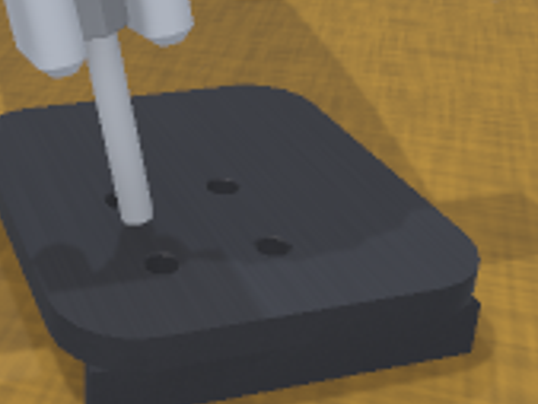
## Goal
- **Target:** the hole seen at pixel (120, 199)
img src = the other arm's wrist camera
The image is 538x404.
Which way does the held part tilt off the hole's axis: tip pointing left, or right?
right
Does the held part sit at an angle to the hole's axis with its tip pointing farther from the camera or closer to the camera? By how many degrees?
closer, 0.1 degrees
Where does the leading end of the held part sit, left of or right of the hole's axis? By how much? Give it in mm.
right, 3 mm
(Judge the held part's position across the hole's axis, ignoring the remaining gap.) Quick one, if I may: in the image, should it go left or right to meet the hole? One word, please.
left
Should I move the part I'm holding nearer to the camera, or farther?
I should move it farther.
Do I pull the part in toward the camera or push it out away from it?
Push it out away from the camera, 8 mm.
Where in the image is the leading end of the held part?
(137, 215)
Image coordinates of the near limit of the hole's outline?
(120, 207)
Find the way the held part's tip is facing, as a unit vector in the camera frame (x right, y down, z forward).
[0.21, 0.90, 0.39]
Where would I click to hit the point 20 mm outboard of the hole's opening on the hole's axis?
(123, 95)
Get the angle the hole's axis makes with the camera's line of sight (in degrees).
60.1 degrees
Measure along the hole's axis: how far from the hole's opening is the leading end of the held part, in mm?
2 mm
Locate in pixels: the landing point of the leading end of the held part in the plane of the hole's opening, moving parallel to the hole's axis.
(137, 225)
